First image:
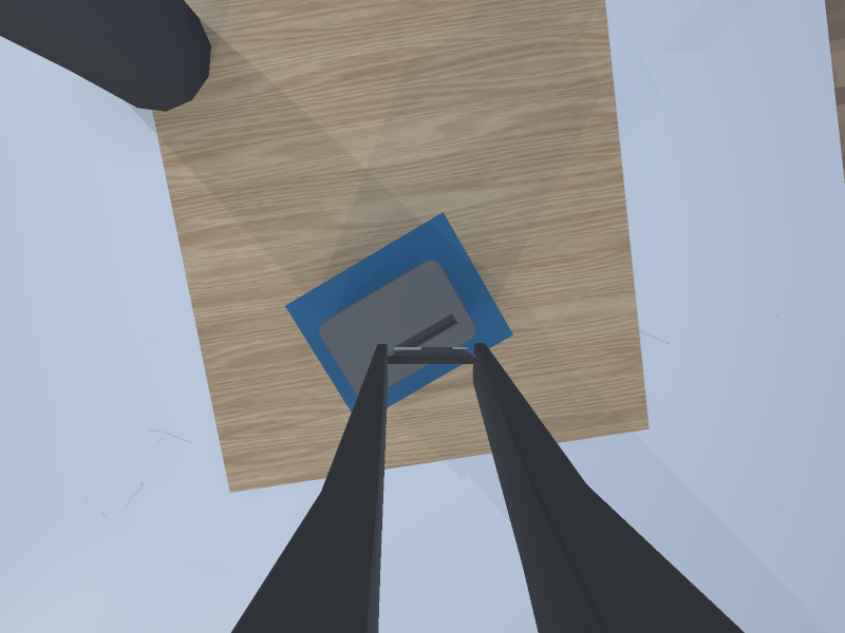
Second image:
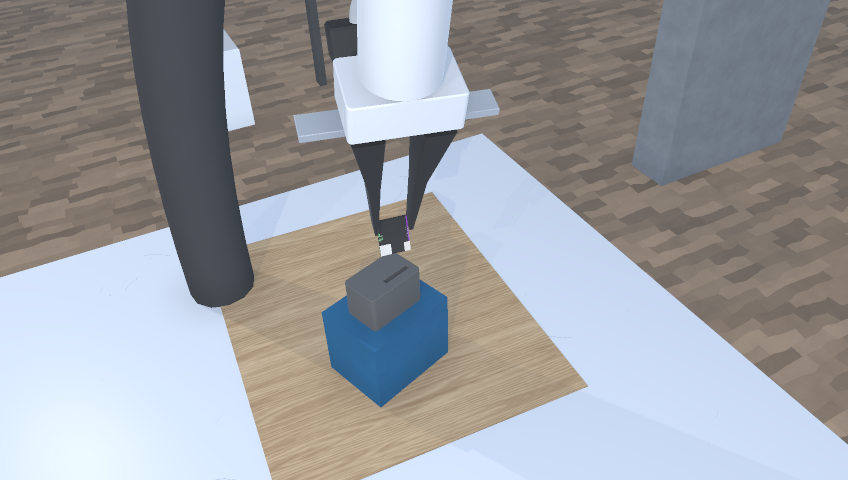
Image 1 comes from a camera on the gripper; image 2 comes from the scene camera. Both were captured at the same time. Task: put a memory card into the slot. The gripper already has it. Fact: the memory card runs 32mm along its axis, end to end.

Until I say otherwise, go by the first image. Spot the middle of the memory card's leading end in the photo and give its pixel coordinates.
(430, 350)
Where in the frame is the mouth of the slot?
(426, 335)
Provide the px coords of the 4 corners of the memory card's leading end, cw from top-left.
(395, 347), (466, 347), (466, 353), (395, 353)
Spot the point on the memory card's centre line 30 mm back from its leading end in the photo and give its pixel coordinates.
(431, 359)
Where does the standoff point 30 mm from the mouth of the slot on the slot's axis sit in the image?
(429, 349)
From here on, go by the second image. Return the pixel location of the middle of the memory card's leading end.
(395, 252)
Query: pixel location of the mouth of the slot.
(396, 273)
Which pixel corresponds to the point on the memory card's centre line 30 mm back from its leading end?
(391, 220)
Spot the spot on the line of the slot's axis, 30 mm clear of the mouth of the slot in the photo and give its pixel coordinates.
(393, 245)
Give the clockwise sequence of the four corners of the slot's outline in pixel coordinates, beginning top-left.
(382, 280), (405, 264), (409, 267), (386, 283)
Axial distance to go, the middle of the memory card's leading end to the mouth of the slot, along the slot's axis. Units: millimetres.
23.6 mm
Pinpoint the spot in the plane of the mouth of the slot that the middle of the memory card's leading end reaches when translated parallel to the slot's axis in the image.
(397, 274)
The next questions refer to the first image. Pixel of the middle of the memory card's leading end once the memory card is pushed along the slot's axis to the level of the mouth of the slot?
(428, 339)
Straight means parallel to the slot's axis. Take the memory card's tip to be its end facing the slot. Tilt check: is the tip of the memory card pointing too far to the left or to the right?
right
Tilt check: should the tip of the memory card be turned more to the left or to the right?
left
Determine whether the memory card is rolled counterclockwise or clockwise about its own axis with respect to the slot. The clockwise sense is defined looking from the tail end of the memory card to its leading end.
Clockwise
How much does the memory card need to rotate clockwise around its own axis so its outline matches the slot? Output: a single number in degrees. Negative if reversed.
-30
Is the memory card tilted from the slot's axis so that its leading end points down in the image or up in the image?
Down
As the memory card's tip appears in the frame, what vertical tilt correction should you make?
Tip tilted up
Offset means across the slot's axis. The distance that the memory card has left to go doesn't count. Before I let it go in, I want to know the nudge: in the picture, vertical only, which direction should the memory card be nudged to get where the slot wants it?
Up
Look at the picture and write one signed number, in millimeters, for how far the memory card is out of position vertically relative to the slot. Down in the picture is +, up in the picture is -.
+1.5 mm
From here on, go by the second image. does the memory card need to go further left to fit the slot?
yes
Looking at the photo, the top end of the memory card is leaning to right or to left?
left
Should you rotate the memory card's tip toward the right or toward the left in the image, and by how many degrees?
Toward the left, 3°
